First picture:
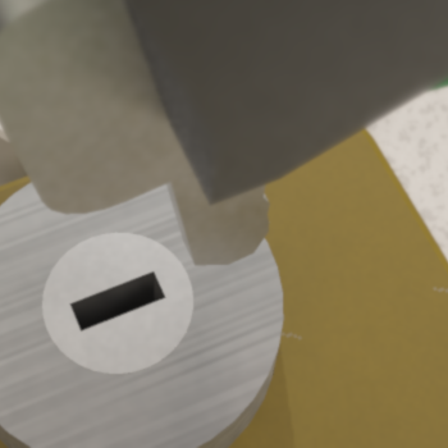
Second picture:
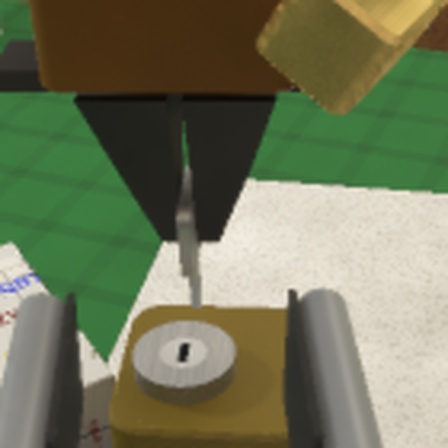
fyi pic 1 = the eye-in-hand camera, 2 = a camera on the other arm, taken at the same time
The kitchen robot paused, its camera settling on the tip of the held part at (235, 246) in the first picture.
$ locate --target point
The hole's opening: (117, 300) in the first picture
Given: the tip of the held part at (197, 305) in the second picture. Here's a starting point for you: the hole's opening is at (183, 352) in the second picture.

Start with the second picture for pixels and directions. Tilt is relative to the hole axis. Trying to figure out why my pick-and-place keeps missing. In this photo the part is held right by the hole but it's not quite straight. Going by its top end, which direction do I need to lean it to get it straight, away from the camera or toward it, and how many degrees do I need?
Away from the camera, 8°
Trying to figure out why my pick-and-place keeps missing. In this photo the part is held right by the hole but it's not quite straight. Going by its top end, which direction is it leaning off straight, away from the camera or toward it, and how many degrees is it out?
Toward the camera, 8°
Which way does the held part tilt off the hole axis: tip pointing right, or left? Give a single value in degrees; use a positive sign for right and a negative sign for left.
1
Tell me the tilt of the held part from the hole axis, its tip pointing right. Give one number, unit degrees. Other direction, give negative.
1
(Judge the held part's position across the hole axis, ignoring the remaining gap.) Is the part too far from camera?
Yes
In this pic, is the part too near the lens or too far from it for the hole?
Too far
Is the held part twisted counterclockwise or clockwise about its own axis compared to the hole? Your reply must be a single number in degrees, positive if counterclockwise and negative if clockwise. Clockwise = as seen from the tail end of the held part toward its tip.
0
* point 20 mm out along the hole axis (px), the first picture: (108, 198)
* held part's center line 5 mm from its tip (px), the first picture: (230, 223)
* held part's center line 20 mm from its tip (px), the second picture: (193, 255)
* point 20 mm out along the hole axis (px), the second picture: (179, 298)
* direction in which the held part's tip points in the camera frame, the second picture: [0.08, 0.69, 0.72]
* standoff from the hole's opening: 10.2 mm
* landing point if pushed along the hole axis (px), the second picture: (199, 332)
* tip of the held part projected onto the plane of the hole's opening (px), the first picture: (229, 295)
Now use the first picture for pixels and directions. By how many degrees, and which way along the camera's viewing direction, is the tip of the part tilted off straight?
4° away from the camera
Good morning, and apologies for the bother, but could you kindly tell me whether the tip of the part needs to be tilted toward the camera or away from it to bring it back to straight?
Toward
